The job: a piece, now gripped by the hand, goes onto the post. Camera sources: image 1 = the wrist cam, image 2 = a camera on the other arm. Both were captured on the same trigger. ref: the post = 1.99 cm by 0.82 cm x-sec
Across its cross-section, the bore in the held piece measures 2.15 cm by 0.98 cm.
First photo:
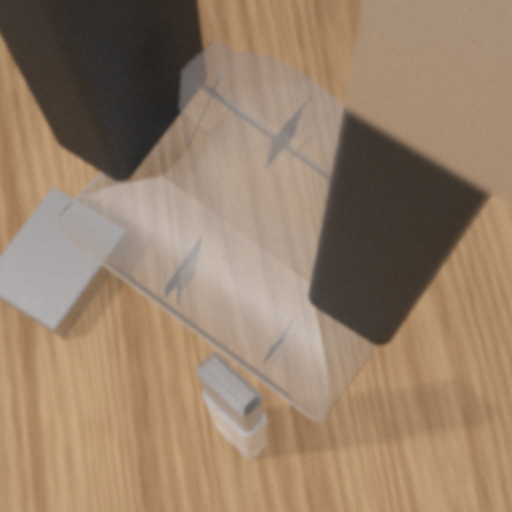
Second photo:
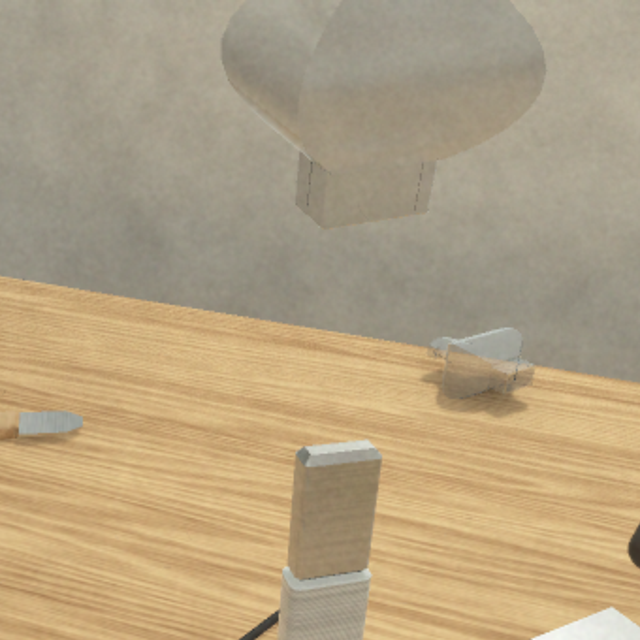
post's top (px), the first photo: [229, 382]
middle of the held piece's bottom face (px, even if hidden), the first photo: [230, 317]
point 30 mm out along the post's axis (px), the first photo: [222, 354]
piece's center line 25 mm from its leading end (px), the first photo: [249, 256]
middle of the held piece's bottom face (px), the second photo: [361, 208]
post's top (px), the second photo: [339, 447]
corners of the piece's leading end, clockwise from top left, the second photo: [293, 203], [396, 188], [429, 213], [322, 230]
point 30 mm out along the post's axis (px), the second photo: [352, 325]
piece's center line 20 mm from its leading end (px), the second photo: [375, 106]
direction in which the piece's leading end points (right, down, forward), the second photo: [-0.05, 0.75, 0.65]
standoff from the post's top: 56 mm
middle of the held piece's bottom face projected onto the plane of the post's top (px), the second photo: [336, 453]
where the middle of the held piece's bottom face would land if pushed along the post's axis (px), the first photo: [240, 380]
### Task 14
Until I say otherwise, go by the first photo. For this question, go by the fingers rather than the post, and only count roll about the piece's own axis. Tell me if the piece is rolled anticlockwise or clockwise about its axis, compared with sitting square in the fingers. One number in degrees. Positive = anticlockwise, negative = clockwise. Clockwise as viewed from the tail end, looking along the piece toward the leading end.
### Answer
-2
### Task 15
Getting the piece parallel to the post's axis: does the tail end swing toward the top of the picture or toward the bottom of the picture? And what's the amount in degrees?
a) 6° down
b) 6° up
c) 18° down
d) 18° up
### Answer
a
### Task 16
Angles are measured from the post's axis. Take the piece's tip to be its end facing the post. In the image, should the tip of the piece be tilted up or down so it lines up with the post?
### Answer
up
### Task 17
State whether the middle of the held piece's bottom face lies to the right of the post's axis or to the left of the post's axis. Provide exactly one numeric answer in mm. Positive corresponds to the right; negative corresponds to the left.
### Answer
3
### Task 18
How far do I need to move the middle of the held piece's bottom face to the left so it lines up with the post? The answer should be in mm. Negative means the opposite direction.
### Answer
3
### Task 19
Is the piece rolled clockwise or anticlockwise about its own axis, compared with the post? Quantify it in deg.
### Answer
8° anticlockwise
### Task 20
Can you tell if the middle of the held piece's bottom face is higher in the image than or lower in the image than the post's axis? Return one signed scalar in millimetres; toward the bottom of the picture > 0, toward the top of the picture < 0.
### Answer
-1
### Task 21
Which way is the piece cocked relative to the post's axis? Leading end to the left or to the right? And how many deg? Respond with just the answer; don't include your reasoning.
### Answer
9° left
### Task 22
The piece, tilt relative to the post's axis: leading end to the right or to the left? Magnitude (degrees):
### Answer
9° left
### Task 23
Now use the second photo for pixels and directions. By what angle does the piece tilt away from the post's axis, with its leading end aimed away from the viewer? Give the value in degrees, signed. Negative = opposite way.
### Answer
11
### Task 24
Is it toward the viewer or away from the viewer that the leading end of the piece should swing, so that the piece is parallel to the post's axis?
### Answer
toward
